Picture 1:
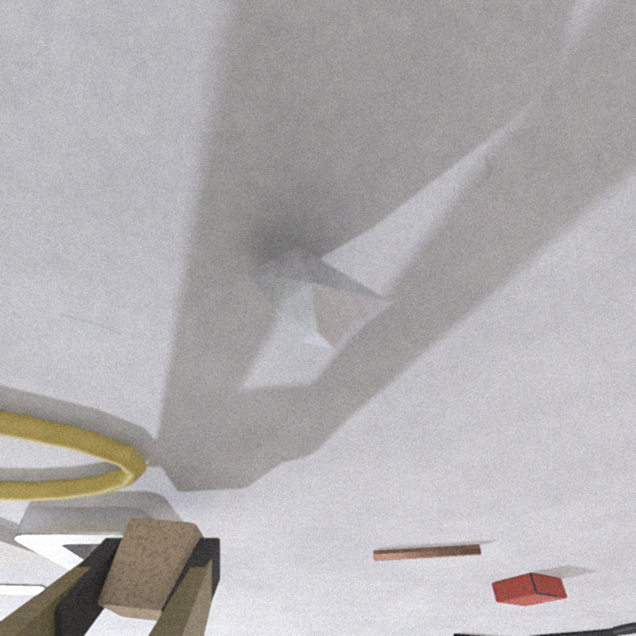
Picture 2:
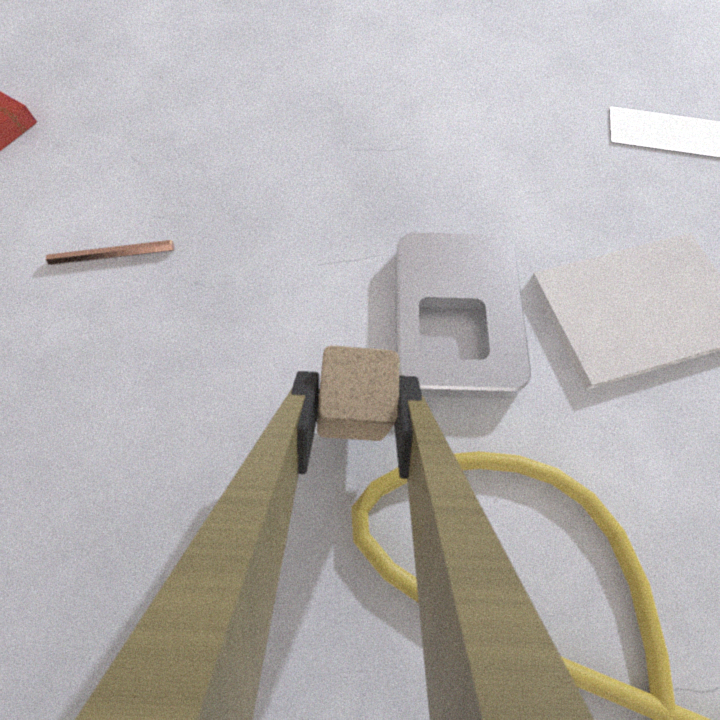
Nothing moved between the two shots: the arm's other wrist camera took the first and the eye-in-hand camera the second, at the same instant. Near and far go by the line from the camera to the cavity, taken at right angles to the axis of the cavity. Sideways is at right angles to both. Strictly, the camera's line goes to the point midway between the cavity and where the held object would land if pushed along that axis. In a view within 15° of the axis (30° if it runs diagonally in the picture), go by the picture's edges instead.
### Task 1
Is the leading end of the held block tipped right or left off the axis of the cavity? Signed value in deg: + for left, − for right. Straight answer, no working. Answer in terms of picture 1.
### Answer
-5

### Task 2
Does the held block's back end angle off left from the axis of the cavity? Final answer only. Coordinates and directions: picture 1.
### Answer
Yes

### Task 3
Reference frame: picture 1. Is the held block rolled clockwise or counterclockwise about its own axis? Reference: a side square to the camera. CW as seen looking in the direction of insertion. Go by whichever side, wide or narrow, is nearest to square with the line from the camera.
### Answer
Counterclockwise

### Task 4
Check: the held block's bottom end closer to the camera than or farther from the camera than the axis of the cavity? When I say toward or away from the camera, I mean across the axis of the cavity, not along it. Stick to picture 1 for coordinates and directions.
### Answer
Closer

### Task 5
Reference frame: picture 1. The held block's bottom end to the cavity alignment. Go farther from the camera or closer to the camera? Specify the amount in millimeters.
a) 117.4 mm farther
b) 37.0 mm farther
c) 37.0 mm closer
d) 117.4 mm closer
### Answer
b
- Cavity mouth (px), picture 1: [103, 552]
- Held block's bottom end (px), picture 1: [171, 530]
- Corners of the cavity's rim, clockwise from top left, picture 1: [57, 543], [123, 543], [145, 561], [86, 561]
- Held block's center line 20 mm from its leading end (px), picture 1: [145, 612]
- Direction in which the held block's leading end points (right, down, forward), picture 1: [0.09, -0.71, 0.69]
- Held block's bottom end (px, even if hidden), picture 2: [352, 406]
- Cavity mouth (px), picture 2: [453, 327]
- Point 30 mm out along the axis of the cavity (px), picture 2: [477, 274]
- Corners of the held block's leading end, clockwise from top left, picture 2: [322, 373], [385, 378], [383, 440], [317, 435]
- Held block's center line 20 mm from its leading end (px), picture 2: [360, 383]
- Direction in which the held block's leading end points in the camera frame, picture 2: [-0.11, 0.37, 0.92]
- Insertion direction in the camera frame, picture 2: [-0.02, 0.39, 0.92]
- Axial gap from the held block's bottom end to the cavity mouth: 1.1 mm
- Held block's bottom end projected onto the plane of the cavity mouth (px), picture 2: [352, 407]
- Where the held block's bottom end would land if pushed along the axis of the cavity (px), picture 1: [171, 526]
